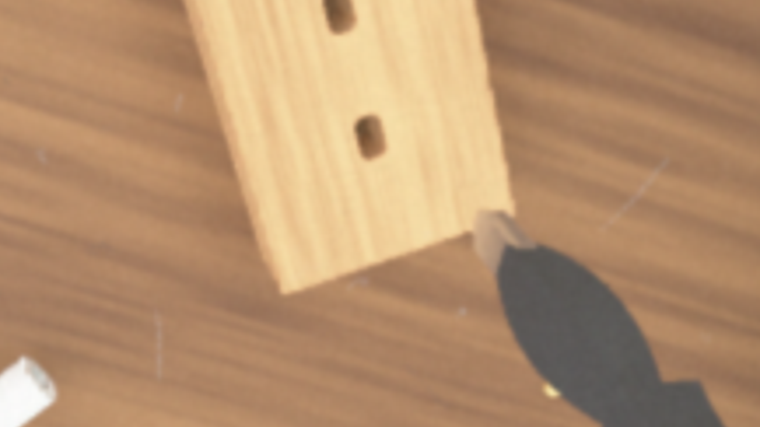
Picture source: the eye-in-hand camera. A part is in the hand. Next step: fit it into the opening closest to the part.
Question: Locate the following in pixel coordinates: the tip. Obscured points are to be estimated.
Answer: (480, 218)
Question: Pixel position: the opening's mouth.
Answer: (370, 137)
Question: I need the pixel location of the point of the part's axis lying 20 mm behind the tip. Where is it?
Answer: (573, 330)
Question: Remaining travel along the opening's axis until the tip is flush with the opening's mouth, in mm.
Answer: 27 mm
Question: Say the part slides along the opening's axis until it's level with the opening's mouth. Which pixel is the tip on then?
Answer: (392, 129)
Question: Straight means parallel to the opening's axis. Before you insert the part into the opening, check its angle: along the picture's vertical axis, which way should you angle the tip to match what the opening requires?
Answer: Down
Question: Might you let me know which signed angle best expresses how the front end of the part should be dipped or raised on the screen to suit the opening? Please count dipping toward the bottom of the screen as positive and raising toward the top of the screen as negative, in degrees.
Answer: +7°
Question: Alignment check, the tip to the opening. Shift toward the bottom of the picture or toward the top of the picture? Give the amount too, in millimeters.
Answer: 1 mm down
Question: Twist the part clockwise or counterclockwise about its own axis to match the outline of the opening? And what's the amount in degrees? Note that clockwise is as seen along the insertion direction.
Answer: 20° counterclockwise
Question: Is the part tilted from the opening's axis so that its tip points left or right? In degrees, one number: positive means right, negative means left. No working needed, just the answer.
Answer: -3
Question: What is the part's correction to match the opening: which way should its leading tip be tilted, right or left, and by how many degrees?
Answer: Right, 3 degrees
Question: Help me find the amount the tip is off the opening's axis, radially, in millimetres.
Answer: 3
